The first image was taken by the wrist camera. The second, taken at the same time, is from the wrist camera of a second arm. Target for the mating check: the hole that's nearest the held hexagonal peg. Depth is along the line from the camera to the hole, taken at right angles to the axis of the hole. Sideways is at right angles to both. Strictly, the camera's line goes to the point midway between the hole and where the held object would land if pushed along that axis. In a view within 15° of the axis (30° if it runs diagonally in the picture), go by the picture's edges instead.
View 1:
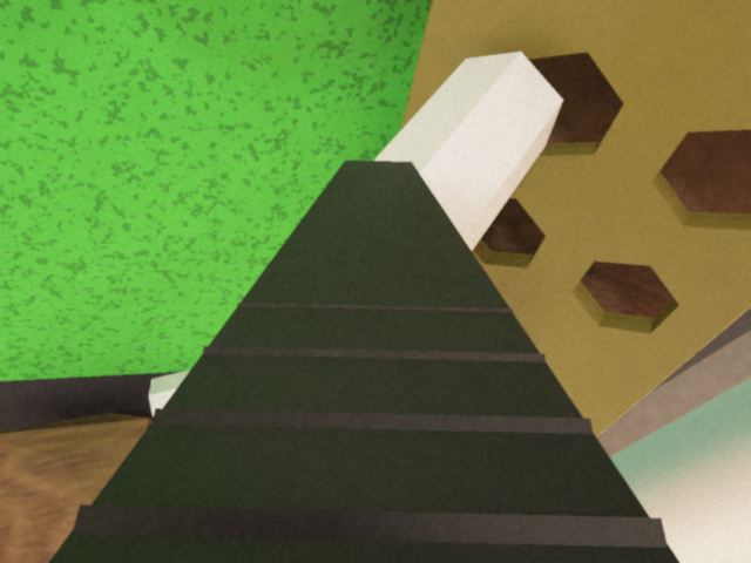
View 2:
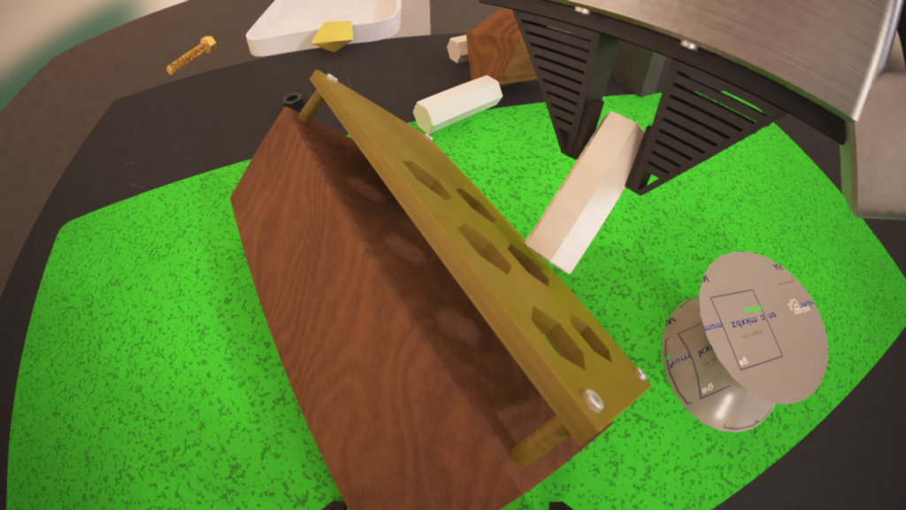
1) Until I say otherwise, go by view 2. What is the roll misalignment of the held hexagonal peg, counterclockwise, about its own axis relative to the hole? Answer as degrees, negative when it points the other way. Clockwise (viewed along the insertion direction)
2.7

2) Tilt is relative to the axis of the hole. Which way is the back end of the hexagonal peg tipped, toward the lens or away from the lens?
Away from the lens

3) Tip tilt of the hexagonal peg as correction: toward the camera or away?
As correction, the tip should be tilted 6.6° away from the camera.

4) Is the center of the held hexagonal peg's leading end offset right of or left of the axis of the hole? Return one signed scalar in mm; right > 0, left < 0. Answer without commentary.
3

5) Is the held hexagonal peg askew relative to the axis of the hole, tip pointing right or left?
right

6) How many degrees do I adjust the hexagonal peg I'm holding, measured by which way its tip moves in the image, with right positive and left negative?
-10.5°

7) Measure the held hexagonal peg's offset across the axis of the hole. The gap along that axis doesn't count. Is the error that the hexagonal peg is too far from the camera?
Yes
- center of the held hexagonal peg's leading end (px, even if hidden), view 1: [507, 101]
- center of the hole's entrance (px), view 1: [559, 108]
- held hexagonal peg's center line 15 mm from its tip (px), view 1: [463, 156]
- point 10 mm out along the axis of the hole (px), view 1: [540, 135]
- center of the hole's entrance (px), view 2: [529, 264]
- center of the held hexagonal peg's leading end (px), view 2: [546, 258]
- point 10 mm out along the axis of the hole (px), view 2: [550, 242]
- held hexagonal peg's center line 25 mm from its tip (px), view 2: [586, 195]
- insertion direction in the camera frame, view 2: [-0.64, 0.71, 0.29]
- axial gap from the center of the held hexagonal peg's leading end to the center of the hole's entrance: 4 mm
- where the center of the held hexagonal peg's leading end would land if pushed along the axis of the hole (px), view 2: [537, 267]
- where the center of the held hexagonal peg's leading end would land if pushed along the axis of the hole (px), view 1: [516, 92]
